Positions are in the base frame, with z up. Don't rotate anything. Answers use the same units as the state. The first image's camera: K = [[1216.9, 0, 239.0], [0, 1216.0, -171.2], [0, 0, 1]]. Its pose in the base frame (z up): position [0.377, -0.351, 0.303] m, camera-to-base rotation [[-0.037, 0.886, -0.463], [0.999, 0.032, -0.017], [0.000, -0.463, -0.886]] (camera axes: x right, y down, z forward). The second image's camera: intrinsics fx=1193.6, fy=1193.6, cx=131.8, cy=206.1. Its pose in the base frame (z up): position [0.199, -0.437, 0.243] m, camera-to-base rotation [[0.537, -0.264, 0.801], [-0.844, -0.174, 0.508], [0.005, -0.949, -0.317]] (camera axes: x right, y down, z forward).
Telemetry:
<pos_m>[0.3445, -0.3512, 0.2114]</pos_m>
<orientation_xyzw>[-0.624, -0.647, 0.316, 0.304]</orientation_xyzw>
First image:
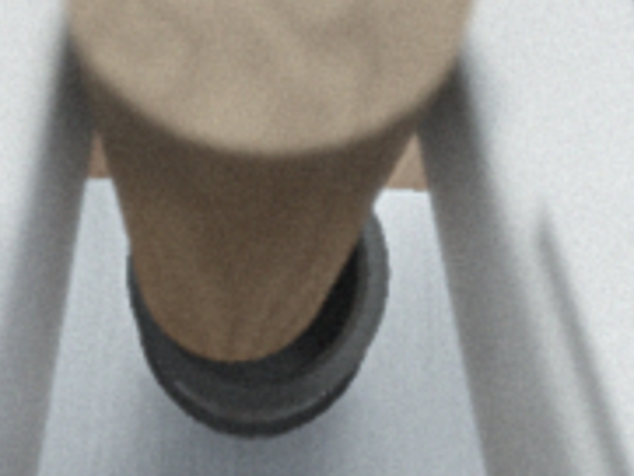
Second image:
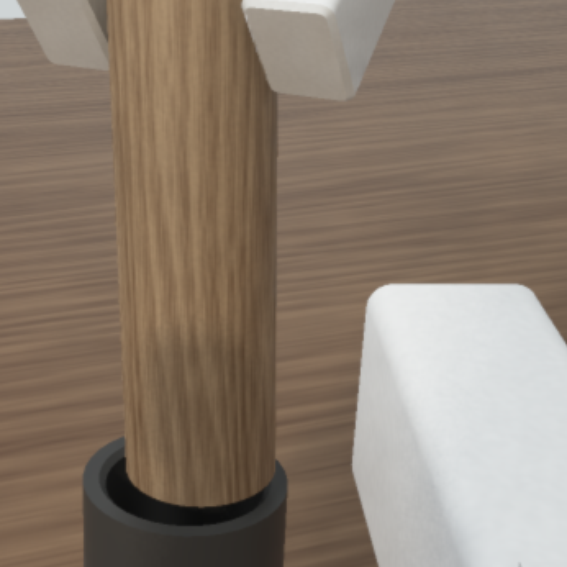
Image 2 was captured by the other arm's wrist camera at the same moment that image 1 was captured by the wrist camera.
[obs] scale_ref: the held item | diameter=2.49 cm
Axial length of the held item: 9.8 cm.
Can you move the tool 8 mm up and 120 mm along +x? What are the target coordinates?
[0.4645, -0.3512, 0.2194]

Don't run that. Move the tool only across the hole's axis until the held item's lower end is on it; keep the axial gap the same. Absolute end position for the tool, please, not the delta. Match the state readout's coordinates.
[0.3450, -0.3480, 0.2114]
